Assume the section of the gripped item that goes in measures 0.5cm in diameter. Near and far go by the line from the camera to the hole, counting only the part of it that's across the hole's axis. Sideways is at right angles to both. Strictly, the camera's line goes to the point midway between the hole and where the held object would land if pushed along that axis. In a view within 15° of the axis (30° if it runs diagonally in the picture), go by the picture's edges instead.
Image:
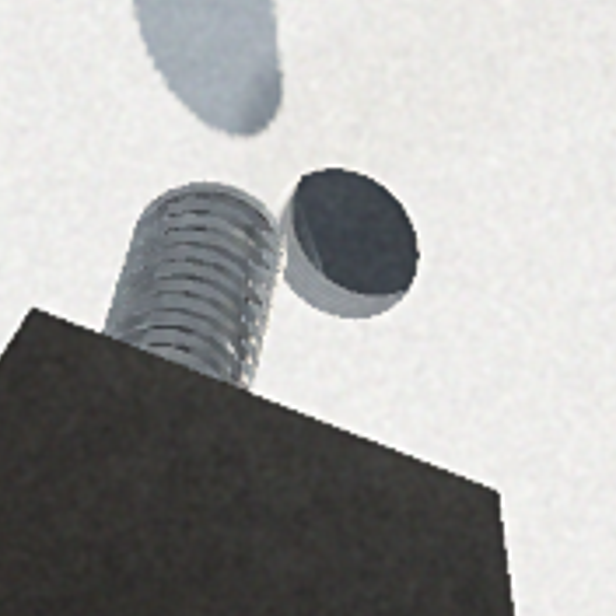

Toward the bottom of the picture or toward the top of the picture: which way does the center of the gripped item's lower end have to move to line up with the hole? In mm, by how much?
Down, 3 mm
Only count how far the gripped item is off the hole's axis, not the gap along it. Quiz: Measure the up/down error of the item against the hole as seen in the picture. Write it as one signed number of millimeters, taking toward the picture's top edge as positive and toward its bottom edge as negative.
+3 mm
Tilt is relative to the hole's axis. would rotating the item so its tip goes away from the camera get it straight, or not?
no
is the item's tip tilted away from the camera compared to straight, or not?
yes
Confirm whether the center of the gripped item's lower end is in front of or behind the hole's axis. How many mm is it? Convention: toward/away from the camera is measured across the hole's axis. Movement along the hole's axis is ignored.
Behind, 2 mm
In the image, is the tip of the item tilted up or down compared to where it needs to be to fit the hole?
up
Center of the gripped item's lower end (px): (211, 244)
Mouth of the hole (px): (343, 244)
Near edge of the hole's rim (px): (394, 195)
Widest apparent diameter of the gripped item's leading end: 153 px
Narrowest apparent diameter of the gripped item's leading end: 130 px
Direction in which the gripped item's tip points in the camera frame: [0.00, -0.39, 0.92]
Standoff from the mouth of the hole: 3 mm
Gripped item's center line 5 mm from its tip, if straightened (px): (144, 306)
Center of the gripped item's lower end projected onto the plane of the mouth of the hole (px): (248, 209)
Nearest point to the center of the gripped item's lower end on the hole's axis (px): (308, 279)
